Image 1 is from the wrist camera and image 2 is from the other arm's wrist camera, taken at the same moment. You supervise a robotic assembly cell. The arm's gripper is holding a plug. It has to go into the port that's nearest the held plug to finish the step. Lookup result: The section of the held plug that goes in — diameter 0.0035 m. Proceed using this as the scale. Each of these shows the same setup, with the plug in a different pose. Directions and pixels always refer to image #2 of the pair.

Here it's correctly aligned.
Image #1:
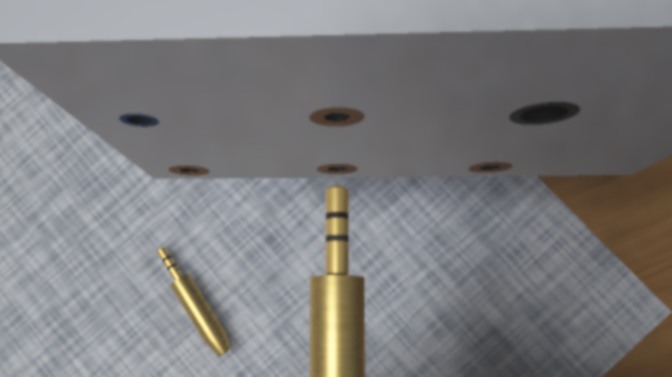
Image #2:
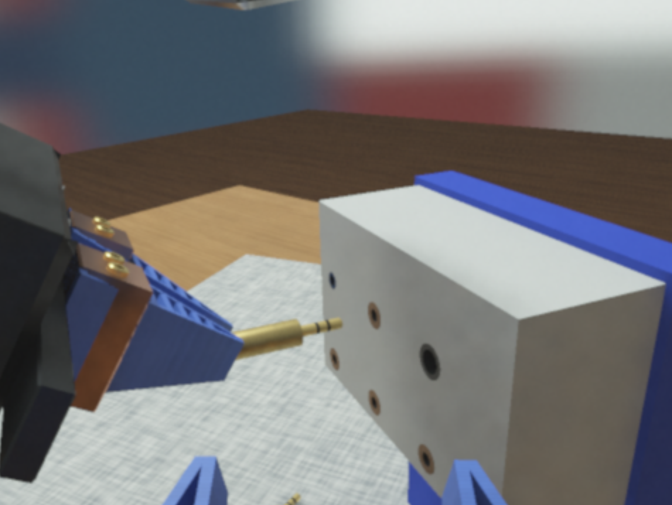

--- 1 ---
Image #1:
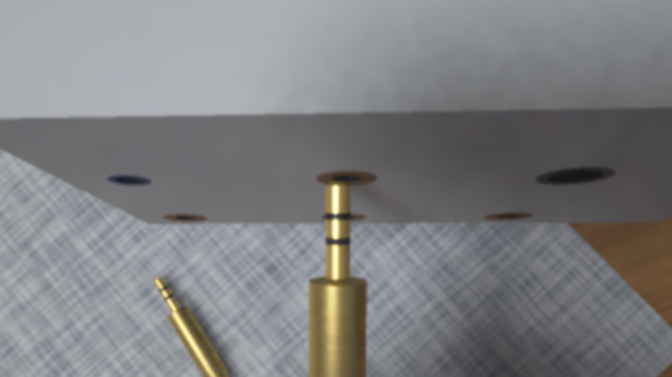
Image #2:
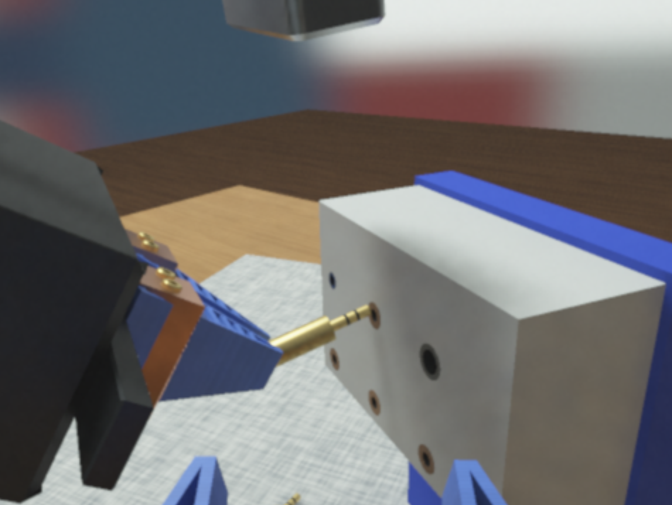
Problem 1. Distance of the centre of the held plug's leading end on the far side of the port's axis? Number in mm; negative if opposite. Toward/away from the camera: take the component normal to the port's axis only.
0

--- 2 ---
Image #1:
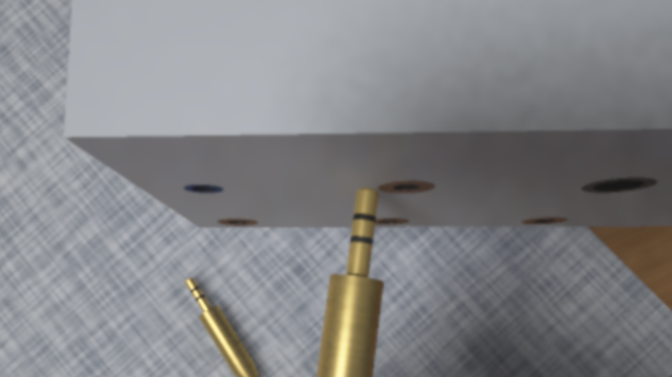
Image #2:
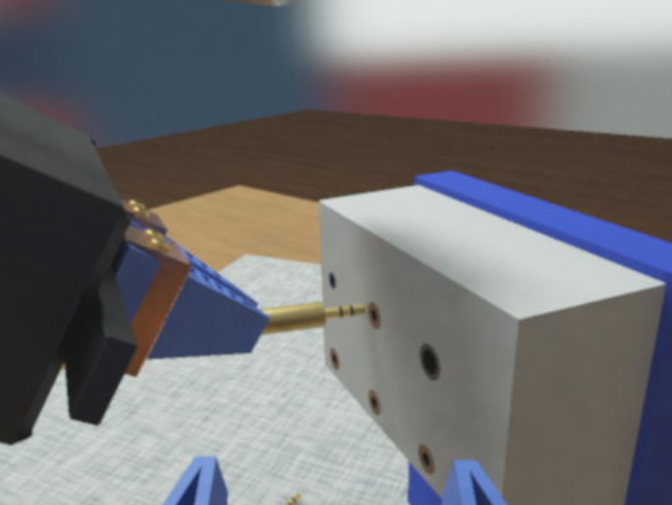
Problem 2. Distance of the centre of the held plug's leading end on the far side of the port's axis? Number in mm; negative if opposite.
+5

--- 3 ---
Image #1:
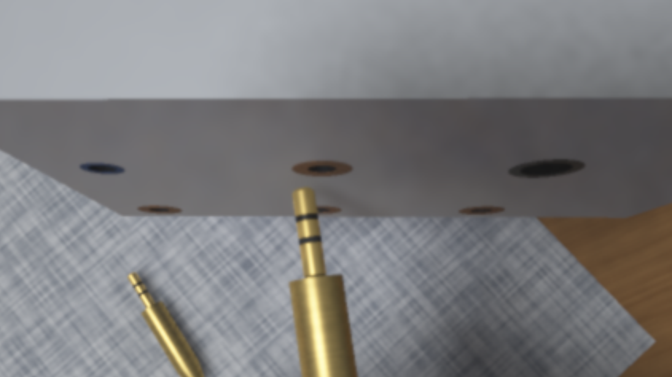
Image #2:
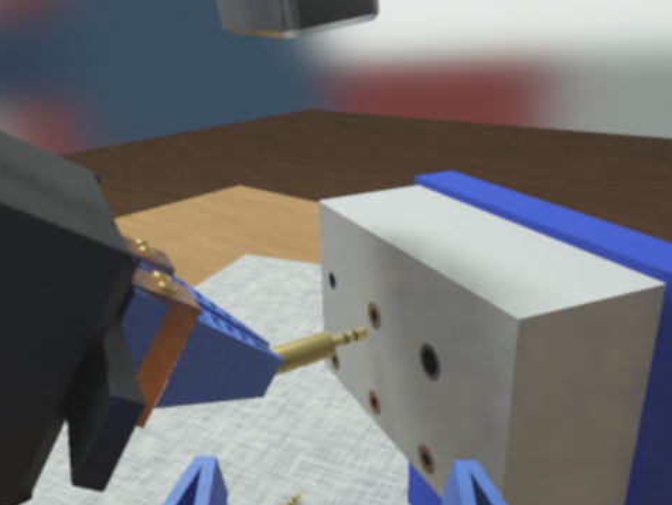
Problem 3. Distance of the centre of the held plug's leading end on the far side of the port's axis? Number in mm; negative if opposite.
+6

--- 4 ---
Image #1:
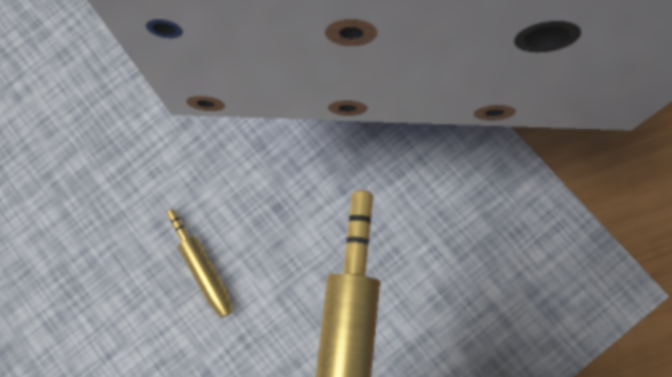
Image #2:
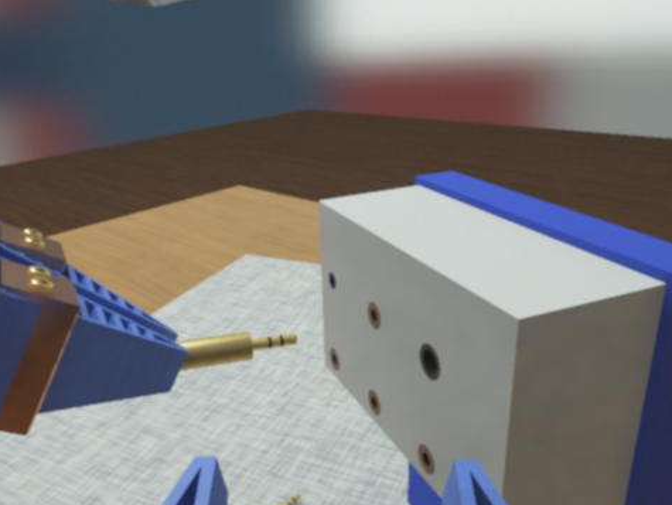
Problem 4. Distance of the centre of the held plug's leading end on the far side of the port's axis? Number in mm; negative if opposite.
-3
